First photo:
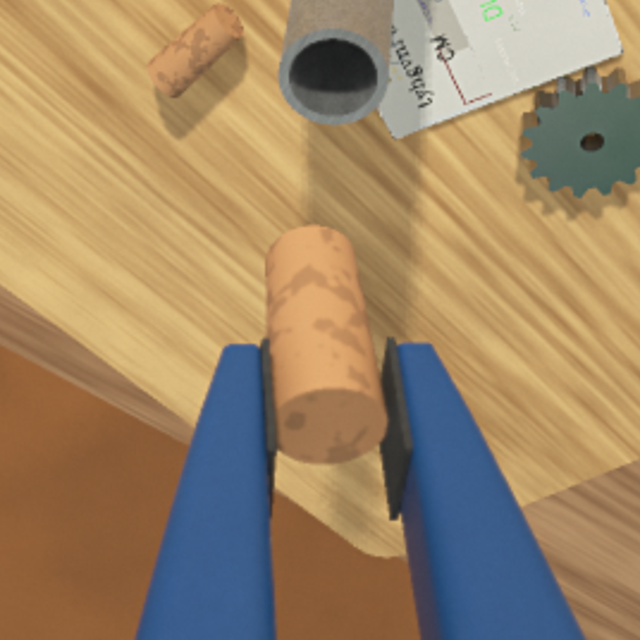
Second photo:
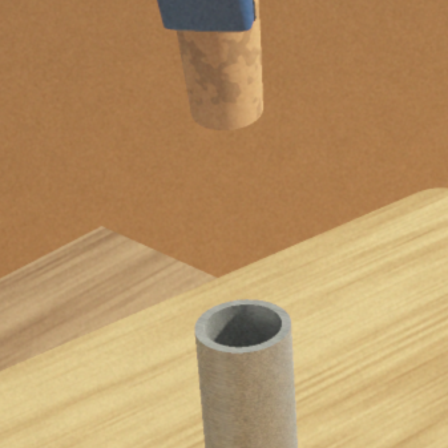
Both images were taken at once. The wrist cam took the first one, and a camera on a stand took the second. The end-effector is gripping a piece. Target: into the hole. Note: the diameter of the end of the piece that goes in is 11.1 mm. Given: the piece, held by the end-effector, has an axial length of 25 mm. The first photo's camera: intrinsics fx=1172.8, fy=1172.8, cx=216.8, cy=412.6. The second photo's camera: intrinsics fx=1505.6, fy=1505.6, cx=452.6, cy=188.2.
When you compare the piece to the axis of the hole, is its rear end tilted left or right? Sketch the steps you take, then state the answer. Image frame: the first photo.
Tip at [310, 260]
20 mm back along its center line: [324, 393]
If it were straight, that would be at [293, 391]
The difference has a component of 30.4 px right
At about 9.91 px/mm, that's 30.4 / 9.91 = 3.1 mm
Its rear end leans asin(3.1 / 20) = 9° that way, so its tip points left
Answer: right
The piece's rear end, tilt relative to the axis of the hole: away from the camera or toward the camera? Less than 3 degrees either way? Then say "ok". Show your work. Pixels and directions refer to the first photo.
If it were straight, the piece would be seen about 42° from end-on
It's seen about 42° from end-on
Its rear end leans 42 - 42 = 0°
Answer: ok
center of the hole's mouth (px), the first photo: [333, 78]
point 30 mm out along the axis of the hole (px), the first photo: [314, 224]
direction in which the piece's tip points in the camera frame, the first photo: [-0.02, -0.76, 0.65]
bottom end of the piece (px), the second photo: [227, 110]
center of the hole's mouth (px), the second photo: [243, 325]
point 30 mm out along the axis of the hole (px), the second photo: [230, 148]
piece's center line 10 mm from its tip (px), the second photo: [220, 49]
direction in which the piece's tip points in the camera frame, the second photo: [0.00, 0.80, 0.61]
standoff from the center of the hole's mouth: 36.0 mm
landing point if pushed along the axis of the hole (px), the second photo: [242, 325]
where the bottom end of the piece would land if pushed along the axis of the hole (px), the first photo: [332, 79]
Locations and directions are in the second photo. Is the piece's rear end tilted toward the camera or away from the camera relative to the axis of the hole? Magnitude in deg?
toward, 9 degrees
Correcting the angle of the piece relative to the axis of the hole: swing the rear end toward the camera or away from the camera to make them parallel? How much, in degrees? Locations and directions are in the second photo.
away, 9 degrees
